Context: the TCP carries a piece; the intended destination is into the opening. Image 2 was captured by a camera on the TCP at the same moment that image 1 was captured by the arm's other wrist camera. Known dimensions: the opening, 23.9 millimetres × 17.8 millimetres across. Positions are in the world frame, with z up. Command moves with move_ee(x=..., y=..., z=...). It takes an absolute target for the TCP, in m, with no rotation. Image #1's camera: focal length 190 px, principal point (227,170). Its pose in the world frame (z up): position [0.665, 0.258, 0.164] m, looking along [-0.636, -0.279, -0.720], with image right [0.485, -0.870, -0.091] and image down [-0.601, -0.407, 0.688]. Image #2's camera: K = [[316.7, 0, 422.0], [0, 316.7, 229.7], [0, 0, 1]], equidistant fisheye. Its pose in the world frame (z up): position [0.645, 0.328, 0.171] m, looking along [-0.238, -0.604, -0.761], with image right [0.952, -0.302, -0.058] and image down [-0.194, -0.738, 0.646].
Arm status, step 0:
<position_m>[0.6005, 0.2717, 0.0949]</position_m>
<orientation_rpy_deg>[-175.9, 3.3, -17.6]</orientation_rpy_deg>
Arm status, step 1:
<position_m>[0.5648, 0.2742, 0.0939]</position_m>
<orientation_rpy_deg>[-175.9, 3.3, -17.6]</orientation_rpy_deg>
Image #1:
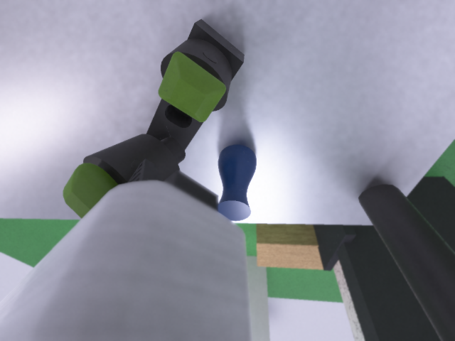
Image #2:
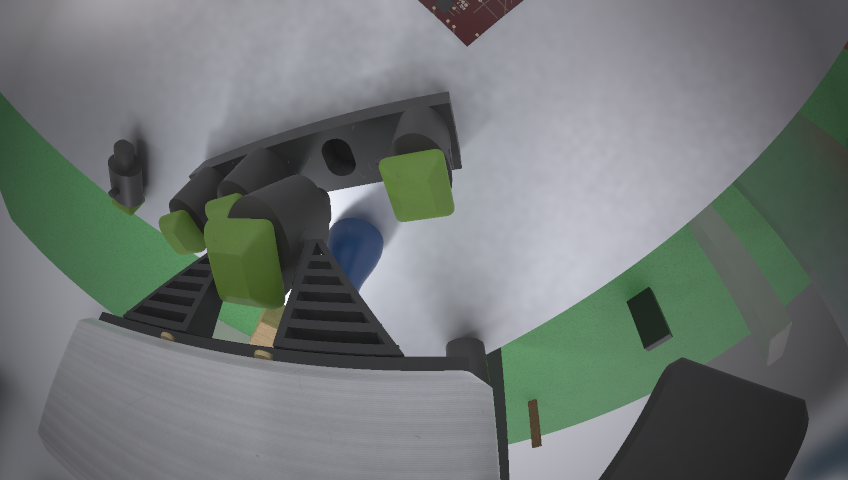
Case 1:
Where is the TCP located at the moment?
[0.5648, 0.2742, 0.0939]
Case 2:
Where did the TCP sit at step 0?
[0.6005, 0.2717, 0.0949]
